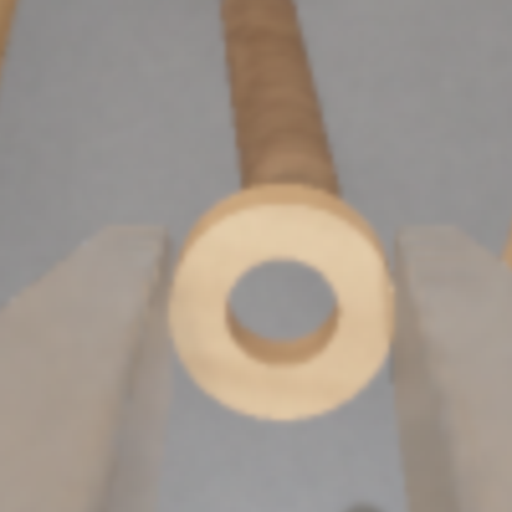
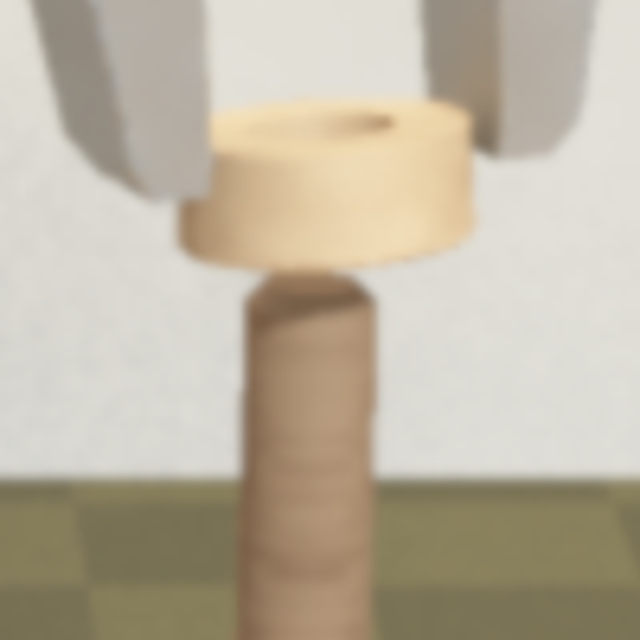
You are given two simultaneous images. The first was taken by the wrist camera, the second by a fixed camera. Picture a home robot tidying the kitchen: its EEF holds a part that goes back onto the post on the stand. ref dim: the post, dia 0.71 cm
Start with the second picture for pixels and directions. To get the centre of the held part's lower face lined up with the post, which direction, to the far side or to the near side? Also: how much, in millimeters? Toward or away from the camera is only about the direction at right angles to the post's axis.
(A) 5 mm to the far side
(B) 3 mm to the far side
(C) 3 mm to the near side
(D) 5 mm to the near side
A
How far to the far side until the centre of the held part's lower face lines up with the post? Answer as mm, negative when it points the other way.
5
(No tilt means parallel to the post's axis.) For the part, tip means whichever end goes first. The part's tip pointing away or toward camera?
toward
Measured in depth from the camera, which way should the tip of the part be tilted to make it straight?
Away from the camera
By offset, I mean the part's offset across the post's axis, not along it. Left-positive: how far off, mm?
-1 mm
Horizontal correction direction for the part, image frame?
left
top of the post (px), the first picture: [293, 203]
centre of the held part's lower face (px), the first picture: [282, 288]
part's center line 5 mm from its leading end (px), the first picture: [282, 308]
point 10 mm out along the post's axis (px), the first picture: [302, 253]
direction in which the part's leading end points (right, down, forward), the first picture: [-0.02, -0.16, 0.99]
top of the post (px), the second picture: [312, 281]
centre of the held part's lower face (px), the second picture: [327, 241]
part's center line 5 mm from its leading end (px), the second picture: [321, 145]
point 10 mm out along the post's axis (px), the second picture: [317, 94]
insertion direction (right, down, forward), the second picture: [-0.03, 1.00, 0.09]
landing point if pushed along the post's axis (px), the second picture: [325, 309]
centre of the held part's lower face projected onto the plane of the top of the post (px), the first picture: [279, 270]
